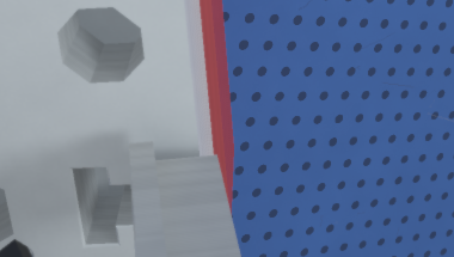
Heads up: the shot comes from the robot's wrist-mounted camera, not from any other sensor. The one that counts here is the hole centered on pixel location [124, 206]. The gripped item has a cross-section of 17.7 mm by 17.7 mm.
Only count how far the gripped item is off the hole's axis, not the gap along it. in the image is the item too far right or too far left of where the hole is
too far right
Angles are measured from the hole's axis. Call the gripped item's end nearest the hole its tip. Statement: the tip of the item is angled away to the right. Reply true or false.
false
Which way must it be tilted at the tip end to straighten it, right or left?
right
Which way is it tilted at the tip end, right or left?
left
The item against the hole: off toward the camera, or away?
toward the camera
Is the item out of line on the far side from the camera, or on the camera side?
On the camera side, 13.7 mm.
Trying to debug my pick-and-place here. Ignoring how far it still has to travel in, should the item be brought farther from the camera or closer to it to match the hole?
Farther
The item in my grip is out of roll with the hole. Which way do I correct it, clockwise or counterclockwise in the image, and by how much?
Counterclockwise, by 5°.
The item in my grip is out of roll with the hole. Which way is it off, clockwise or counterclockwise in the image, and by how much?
Clockwise, by 5°.
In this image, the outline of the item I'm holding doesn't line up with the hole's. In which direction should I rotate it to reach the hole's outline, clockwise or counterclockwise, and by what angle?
Counterclockwise, 5°.
